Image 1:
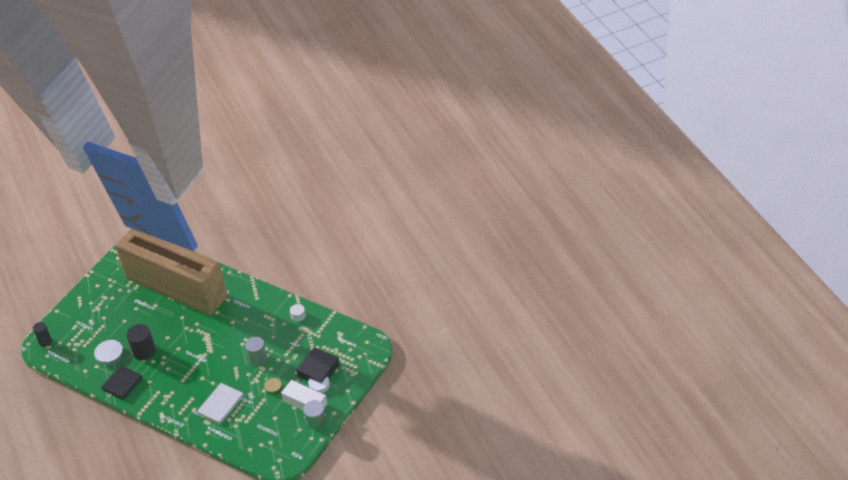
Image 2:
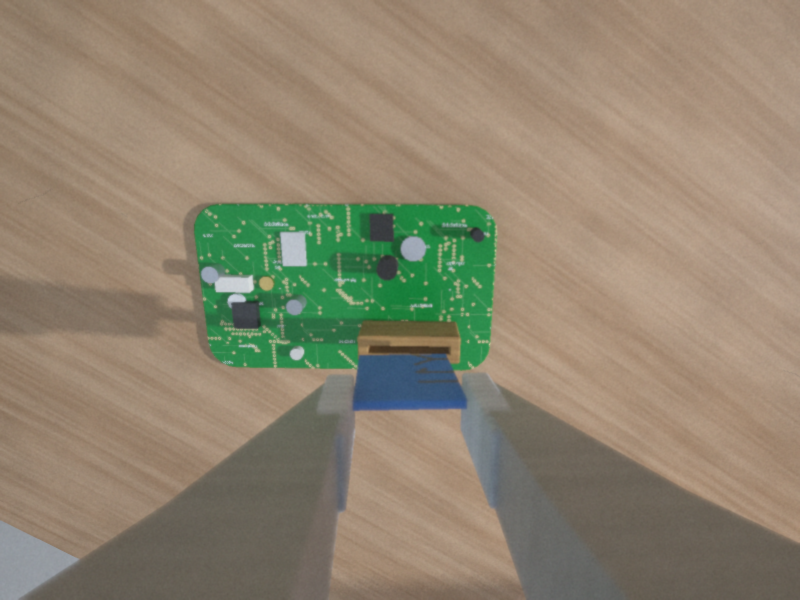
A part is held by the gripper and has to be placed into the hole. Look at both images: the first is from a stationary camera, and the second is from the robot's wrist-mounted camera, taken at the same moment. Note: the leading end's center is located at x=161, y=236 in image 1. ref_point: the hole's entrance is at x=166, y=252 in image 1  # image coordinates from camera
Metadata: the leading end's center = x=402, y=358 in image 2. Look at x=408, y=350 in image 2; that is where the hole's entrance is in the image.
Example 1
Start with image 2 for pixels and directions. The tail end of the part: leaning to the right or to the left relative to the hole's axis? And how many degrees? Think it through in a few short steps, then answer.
Leading end at x=402, y=358
30 mm back along its center line: x=409, y=401
If it were straight, that would be at x=399, y=415
The difference has a component of 9.4 px to the right
At about 4.68 px/mm, that's 9.4 / 4.68 = 2.0 mm
Its tail end leans asin(2.0 / 30) = 4° that way, so its leading end points to the left
Answer: right, 4°
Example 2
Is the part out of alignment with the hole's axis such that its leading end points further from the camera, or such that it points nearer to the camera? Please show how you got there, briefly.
If it were straight, the part would be seen about 24° from end-on
It's seen about 18° from end-on
Its tail end leans 24 - 18 = 6° nearer to the camera, so its leading end points further from the camera
Answer: further
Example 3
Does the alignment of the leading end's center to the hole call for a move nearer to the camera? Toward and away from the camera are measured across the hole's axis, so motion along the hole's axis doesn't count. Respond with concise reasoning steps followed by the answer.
Image 2: leading end at x=402, y=358, hole at x=408, y=350
Image 1: leading end at x=161, y=236, hole at x=166, y=252
Let g be the gap along the axis, d the offset away from image 2's camera, and s the offset to the right in image 2
s ≈ -1.6 mm
In image 2 it looks 2.2 mm out along the axis: 0.4 g + 0.92 d + 0.01 s = 2.2
In image 1 it looks 4.6 mm out along the axis: 0.71 g + 0.44 d + 0.55 s = 4.6
Solving: g = 8.5 mm, d = -1.3 mm
Answer: no
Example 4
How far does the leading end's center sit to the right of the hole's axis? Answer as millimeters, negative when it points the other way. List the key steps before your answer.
Leading end at x=402, y=358, hole at x=408, y=350
Gap along the axis ≈ 8.6 mm
Pushed straight in, it lands at x=403, y=345
Its miss has a component of 5.5 px to the left
Scale that way ≈ 3.38 px/mm
Offset = 5.5 / 3.38 = 1.6 mm
Answer: -1.6
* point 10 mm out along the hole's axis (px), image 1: x=158, y=227
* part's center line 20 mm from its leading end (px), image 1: x=136, y=187
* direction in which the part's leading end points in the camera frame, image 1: [0.19, 0.63, 0.75]
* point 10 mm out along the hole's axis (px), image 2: x=408, y=364
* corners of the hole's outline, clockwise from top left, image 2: x=367, y=345, x=450, y=346, x=449, y=354, x=367, y=353
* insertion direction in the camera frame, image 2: [0.03, -0.29, 0.96]
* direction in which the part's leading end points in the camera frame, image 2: [-0.04, -0.18, 0.98]
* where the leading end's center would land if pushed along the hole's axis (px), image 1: x=167, y=258
